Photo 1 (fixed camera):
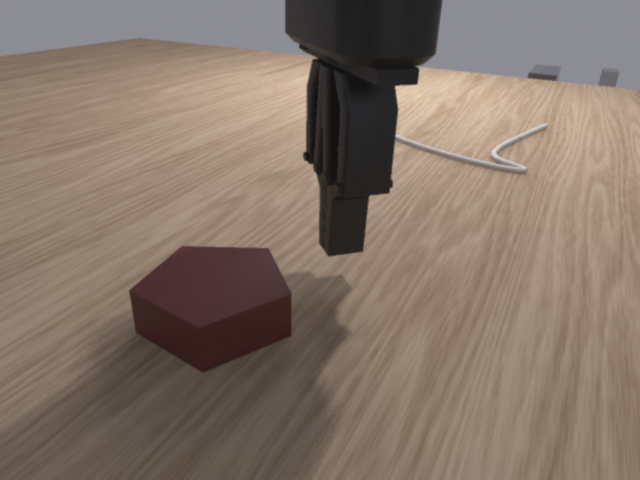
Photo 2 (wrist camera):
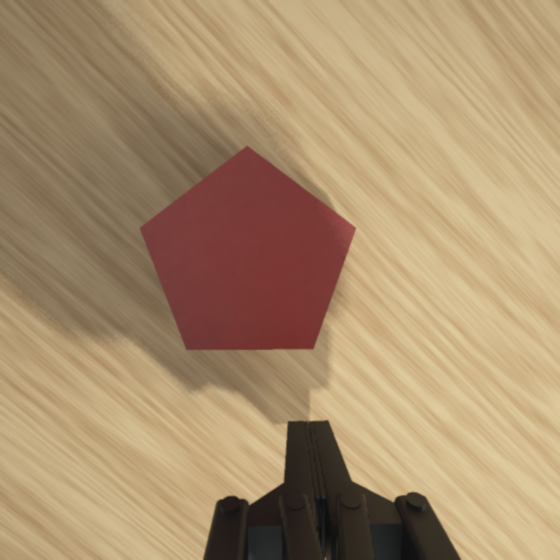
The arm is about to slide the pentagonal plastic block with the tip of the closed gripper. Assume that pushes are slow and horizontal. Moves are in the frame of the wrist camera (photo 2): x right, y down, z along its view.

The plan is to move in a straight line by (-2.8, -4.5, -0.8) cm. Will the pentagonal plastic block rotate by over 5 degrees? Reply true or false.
true
